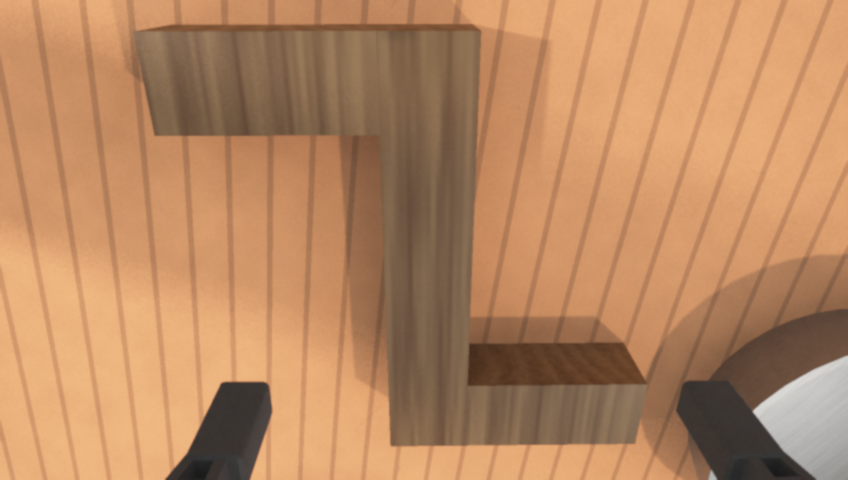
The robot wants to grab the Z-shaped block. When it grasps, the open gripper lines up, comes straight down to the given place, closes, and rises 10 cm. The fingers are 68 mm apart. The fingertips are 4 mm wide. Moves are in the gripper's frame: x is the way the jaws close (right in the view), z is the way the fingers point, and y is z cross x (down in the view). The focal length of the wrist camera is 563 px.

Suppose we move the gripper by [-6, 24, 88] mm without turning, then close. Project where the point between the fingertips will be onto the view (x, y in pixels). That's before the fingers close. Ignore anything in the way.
[428, 275]

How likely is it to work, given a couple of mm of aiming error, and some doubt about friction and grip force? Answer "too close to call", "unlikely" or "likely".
too close to call

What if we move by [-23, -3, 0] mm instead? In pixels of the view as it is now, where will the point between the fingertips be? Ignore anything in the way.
[335, 383]

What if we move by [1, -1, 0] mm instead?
[481, 392]

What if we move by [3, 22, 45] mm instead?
[467, 347]

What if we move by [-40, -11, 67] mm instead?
[302, 193]
